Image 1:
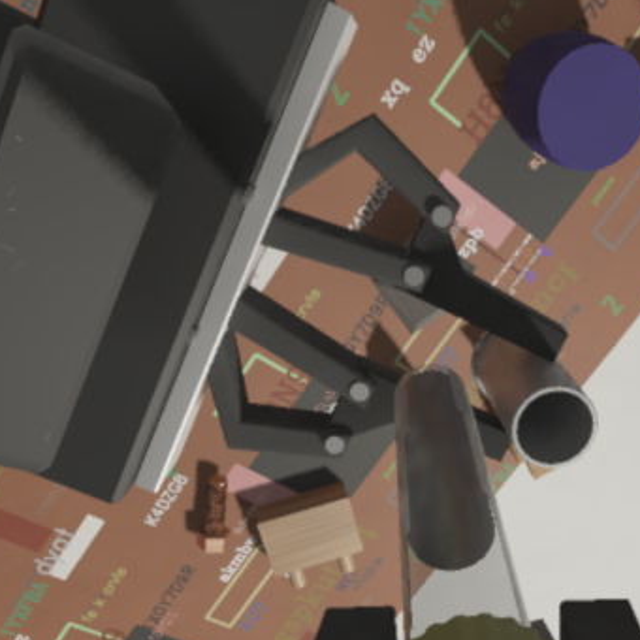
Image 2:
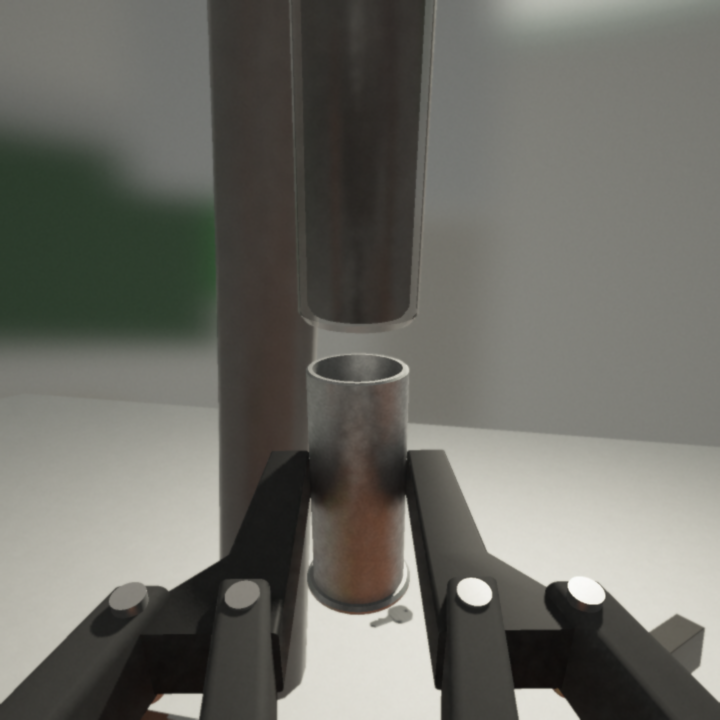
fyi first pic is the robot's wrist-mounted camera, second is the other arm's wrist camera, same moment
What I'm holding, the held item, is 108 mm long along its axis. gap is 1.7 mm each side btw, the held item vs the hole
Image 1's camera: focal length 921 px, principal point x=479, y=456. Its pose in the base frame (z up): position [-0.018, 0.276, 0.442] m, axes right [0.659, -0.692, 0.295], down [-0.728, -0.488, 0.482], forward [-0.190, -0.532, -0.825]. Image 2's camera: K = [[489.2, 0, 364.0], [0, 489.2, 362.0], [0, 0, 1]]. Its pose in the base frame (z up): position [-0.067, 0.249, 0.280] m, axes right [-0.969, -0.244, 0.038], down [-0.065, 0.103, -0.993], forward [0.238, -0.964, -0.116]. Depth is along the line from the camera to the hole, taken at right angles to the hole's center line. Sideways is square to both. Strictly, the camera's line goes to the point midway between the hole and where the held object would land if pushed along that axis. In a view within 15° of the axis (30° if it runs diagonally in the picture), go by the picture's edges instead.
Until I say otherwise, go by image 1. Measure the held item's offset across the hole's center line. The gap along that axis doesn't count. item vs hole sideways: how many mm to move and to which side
21 mm, right
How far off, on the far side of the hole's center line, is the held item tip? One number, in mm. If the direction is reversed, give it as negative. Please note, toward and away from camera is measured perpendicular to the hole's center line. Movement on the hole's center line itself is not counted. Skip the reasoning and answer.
-27
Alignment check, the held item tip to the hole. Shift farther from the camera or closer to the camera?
Farther
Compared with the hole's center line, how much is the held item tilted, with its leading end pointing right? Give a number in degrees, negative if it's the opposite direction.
3.0
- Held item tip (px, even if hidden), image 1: x=430, y=397
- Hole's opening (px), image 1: x=555, y=428
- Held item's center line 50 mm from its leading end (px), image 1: x=447, y=503
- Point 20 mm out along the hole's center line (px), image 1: x=577, y=462
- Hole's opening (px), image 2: x=357, y=366
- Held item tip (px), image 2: x=358, y=317
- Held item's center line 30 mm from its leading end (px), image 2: x=362, y=39
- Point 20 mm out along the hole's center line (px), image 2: x=357, y=267
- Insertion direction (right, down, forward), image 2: [0.00, 0.96, 0.29]
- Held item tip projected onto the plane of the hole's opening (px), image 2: x=358, y=441
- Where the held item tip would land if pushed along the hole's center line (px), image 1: x=421, y=371
